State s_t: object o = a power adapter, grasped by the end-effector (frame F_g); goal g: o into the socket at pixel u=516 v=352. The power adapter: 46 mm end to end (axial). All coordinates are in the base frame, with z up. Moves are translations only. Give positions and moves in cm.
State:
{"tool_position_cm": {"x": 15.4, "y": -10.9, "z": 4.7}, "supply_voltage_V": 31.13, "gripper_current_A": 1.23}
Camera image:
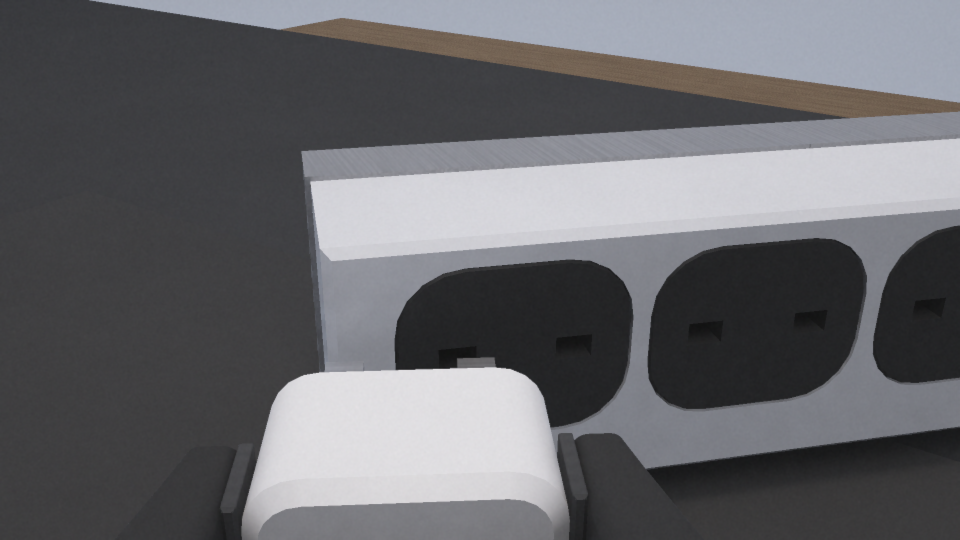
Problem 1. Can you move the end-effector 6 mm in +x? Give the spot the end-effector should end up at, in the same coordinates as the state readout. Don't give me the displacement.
{"x": 16.0, "y": -10.9, "z": 4.7}
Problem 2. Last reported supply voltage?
31.13 V
